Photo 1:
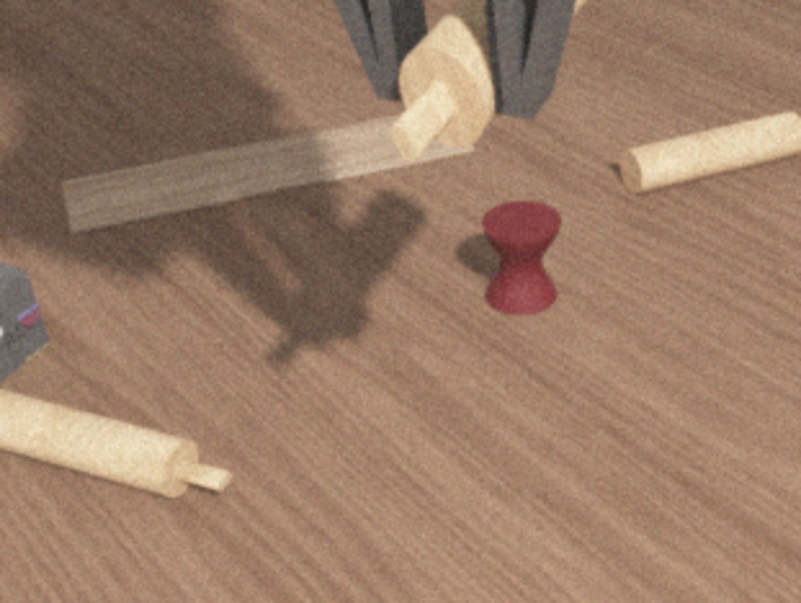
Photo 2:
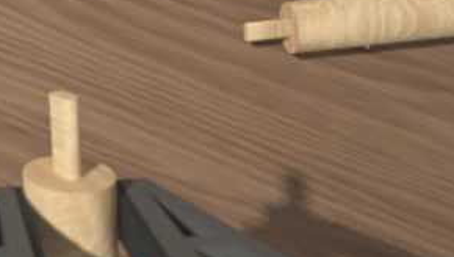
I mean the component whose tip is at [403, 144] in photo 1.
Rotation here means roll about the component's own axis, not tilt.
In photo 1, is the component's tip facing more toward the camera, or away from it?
Toward
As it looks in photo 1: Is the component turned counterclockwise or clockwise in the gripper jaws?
Counterclockwise
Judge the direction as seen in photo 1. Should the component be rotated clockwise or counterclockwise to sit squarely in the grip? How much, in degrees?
Clockwise, 21.0 degrees
